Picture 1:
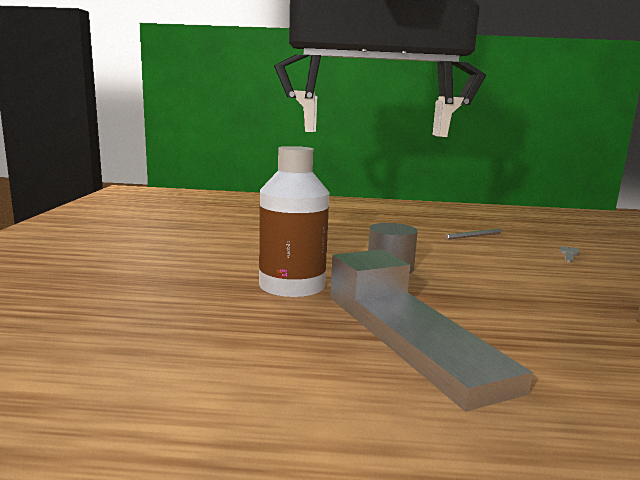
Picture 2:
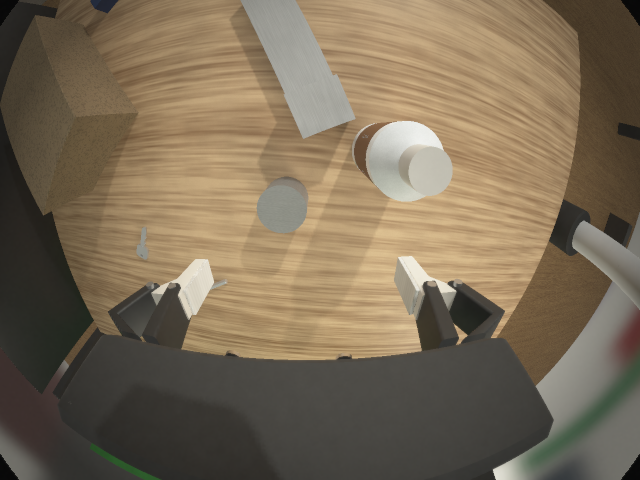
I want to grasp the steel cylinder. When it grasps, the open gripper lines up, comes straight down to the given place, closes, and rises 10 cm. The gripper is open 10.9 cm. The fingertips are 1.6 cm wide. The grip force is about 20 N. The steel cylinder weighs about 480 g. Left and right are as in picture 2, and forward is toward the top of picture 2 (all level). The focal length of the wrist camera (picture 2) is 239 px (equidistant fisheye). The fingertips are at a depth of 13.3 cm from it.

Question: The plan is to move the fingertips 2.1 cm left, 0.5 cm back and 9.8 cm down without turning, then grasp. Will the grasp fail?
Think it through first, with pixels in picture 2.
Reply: Open fingertips: (230, 219) and (342, 217)
Their height above the table: 2.7 cm
Way in: clear.
The fingers overlap it by 1.2 cm from their tips.
Width at the pads: 4.3 cm
Once gripped, the pads press on it about 10° from head-on.
Weight: about 480 g
Center of mass: (284, 203), 1.2 cm horizontally from the middle of where it's gripped
The pads can hold that.
Answer: No

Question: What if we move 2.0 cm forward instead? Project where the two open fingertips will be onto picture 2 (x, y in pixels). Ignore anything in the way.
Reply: (204, 241) and (400, 237)

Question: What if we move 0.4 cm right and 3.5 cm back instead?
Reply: (229, 314) and (391, 312)
